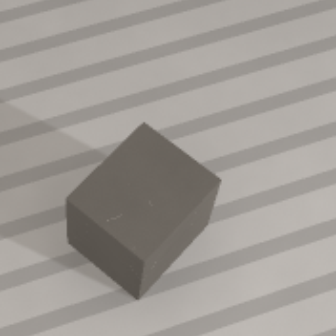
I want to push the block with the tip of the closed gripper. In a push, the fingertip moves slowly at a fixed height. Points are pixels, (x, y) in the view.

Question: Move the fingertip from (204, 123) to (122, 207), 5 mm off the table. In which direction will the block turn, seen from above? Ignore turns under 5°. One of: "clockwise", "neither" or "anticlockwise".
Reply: anticlockwise
